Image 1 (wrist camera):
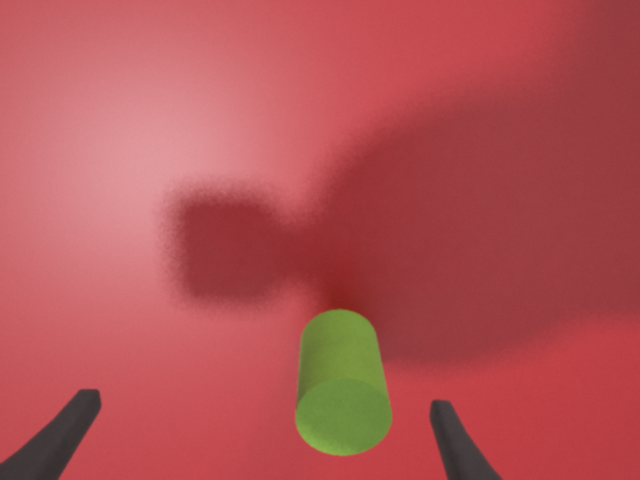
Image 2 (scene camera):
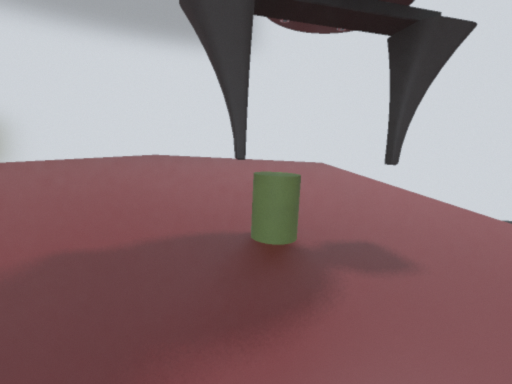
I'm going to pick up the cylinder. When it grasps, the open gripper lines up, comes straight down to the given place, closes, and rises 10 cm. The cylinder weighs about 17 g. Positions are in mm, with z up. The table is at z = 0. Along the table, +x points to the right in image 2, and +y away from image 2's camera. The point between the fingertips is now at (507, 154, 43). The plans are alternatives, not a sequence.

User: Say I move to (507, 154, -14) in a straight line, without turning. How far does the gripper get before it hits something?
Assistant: About 43 mm

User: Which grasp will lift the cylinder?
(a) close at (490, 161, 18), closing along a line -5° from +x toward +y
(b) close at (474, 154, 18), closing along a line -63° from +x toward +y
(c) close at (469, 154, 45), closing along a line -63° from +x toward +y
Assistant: (a)

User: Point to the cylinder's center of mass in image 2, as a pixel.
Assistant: (275, 205)
